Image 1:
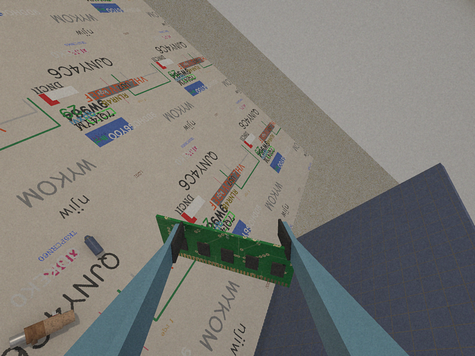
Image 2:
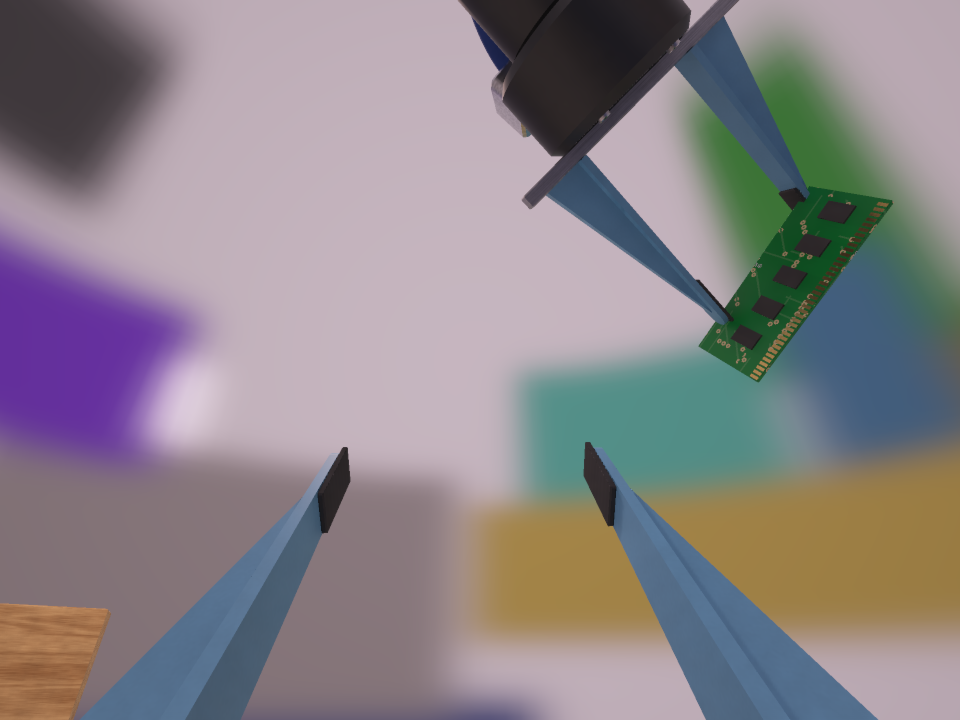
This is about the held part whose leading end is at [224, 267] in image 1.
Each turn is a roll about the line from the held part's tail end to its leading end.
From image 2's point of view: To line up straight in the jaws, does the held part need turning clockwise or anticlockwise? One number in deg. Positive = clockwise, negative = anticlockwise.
19.0

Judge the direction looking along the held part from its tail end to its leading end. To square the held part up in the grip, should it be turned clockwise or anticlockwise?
anticlockwise

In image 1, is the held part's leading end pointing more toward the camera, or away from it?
away

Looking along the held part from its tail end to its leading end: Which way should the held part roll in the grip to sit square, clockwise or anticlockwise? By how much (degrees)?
anticlockwise, 19.0°
